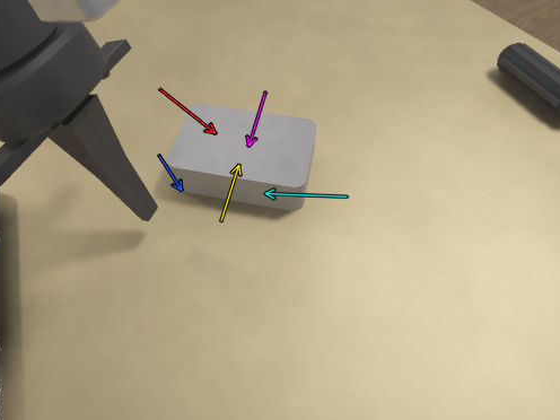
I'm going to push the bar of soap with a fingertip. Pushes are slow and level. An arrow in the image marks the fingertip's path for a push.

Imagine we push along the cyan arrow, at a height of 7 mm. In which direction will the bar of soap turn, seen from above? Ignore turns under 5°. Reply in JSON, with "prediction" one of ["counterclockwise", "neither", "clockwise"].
{"prediction": "clockwise"}
